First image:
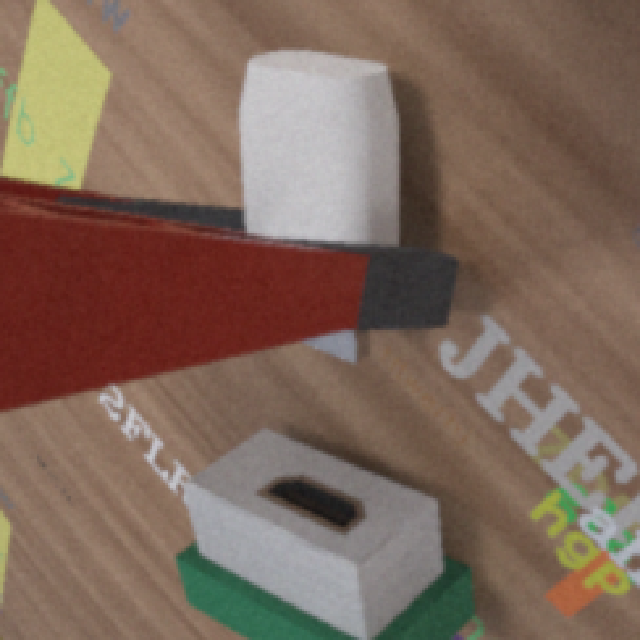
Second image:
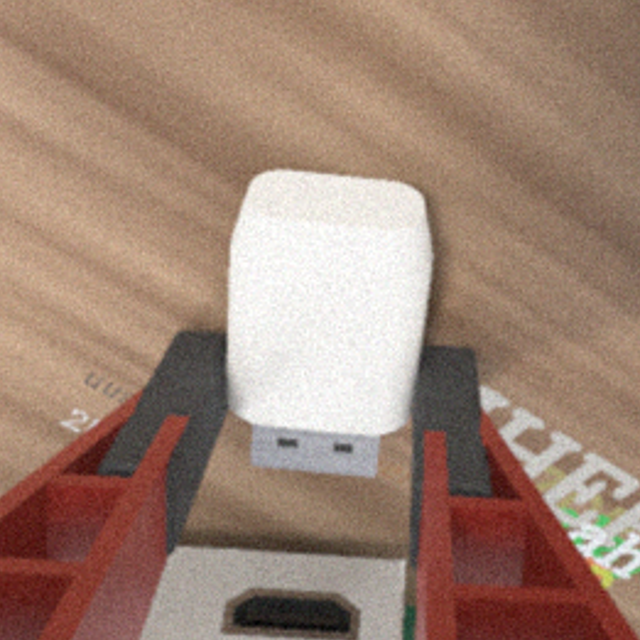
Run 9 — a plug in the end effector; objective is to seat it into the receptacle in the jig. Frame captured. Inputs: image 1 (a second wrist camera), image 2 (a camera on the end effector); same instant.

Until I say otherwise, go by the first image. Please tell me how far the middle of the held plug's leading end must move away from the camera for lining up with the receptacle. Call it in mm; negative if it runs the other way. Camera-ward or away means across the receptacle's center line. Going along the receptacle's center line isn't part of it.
-1.4
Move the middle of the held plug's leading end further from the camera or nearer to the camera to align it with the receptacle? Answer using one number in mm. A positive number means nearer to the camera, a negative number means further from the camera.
1.4
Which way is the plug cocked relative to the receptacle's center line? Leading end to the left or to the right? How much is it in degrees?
Left, 3°
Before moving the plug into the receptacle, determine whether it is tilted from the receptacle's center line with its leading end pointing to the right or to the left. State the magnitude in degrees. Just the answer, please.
Left, 3°
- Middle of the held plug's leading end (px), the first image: [325, 341]
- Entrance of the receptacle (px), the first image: [315, 501]
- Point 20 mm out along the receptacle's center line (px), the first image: [295, 375]
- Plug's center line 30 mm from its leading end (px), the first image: [316, 109]
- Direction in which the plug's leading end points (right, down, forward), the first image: [-0.05, 0.90, 0.43]
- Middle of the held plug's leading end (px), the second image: [314, 458]
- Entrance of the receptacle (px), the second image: [292, 613]
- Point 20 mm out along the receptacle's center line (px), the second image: [293, 505]
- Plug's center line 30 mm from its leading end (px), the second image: [332, 244]
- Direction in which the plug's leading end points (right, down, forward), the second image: [-0.11, 0.79, 0.60]
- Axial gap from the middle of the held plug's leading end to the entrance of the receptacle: 23.5 mm
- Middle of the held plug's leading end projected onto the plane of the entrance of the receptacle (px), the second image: [311, 588]
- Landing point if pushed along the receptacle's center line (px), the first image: [344, 490]
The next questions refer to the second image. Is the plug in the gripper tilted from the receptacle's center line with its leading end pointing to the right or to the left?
Left
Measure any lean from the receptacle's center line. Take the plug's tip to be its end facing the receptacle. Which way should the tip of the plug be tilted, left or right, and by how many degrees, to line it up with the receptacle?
Right, 2 degrees
